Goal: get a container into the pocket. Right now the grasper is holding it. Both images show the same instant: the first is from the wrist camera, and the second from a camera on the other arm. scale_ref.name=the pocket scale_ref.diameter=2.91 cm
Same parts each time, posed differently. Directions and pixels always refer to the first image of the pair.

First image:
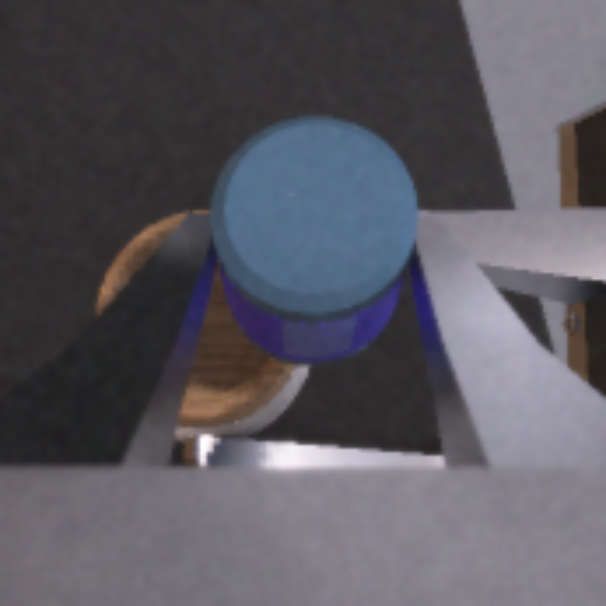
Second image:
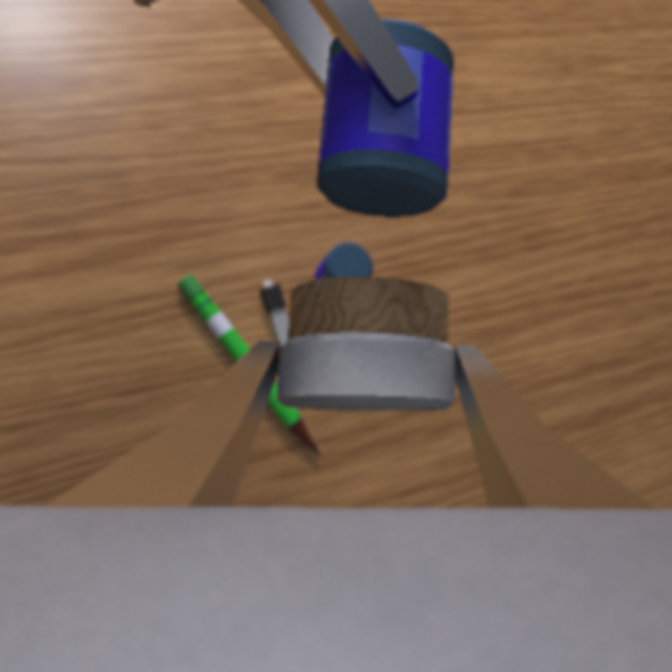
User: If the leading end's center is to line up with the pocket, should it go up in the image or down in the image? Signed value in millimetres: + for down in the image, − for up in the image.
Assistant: 1.1

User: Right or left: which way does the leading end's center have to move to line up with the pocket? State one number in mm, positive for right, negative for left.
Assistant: -19.2
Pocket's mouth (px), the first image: (202,309)
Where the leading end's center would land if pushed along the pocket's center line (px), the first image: (312,305)

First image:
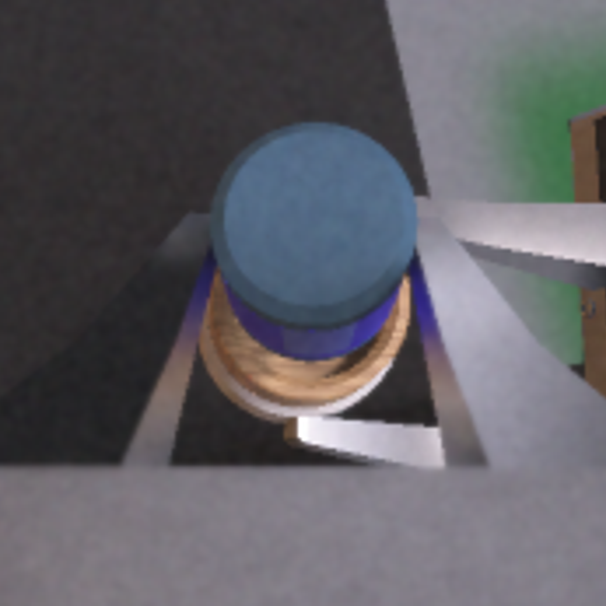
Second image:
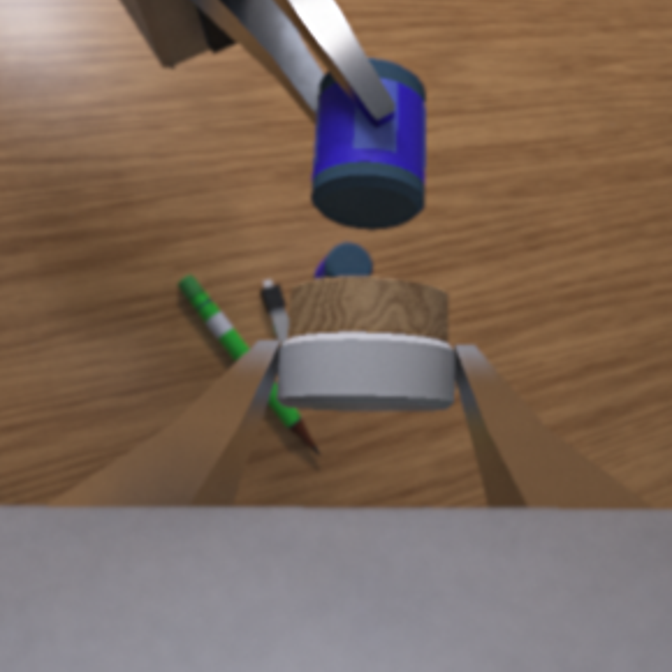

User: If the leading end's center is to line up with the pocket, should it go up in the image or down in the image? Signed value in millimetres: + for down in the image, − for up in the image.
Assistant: -1.3

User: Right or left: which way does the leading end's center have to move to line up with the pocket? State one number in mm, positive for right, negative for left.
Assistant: 2.9
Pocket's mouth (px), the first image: (313,296)
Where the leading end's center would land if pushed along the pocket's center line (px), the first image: (296,302)
